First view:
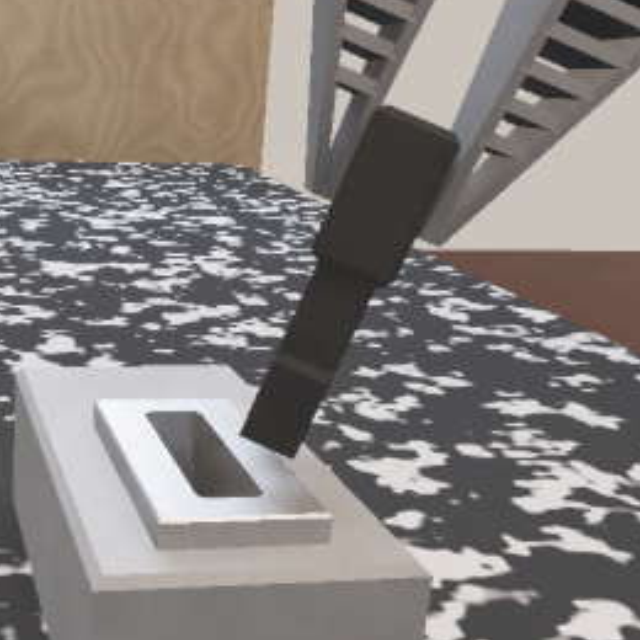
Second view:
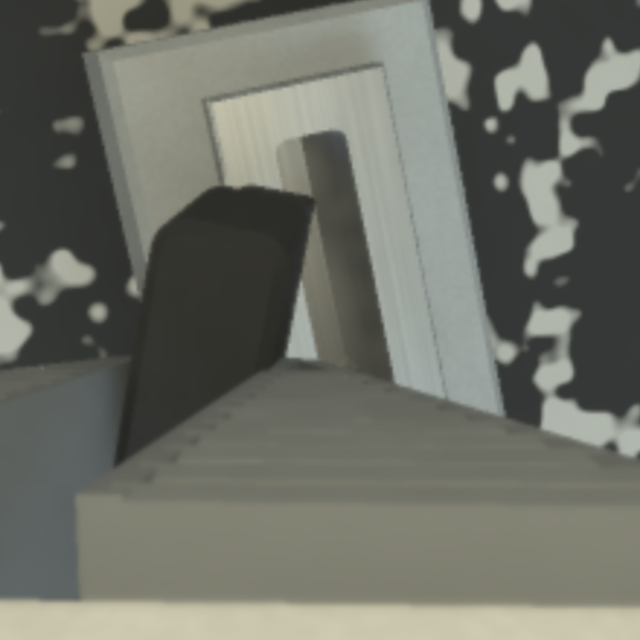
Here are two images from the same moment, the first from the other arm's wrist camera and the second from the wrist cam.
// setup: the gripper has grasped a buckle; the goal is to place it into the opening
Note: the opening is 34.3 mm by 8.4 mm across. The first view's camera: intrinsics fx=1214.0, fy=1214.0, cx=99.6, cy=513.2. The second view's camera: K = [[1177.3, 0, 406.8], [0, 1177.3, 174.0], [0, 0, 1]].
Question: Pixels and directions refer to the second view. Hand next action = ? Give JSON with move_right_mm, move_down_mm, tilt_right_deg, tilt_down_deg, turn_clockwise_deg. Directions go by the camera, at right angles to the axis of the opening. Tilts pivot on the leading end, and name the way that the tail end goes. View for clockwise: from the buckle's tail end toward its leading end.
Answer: {"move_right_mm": 10.0, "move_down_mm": -3.6, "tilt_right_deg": 20, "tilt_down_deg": -2, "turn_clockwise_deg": -22}

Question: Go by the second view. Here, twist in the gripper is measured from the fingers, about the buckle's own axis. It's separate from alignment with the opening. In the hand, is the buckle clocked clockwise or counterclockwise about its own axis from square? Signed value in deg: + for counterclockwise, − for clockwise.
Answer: -11

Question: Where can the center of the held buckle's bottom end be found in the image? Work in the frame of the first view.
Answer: (273, 424)

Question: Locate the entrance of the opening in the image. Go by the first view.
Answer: (198, 450)

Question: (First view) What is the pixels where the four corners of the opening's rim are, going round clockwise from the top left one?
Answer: (142, 411), (199, 410), (267, 496), (198, 498)

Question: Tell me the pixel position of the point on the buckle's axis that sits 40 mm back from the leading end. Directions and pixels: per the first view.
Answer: (410, 133)

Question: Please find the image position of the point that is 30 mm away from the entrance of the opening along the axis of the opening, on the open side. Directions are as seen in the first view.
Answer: (214, 219)

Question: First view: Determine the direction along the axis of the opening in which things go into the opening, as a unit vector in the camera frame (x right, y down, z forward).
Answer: [-0.03, 0.93, 0.38]

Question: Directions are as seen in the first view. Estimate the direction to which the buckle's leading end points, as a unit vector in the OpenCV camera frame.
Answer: [-0.37, 0.87, 0.32]

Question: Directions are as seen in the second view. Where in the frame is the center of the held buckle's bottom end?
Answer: (258, 322)

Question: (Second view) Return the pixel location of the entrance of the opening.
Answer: (338, 280)

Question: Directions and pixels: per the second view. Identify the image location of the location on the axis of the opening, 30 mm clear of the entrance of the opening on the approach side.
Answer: (428, 338)

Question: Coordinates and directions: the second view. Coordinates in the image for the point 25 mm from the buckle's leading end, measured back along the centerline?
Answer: (218, 396)

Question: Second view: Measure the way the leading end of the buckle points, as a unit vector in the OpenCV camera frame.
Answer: [0.02, -0.14, 0.99]

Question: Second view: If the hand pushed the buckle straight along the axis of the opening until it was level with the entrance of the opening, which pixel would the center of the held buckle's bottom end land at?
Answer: (253, 316)

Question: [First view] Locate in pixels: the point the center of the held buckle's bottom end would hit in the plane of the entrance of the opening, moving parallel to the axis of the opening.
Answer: (271, 444)
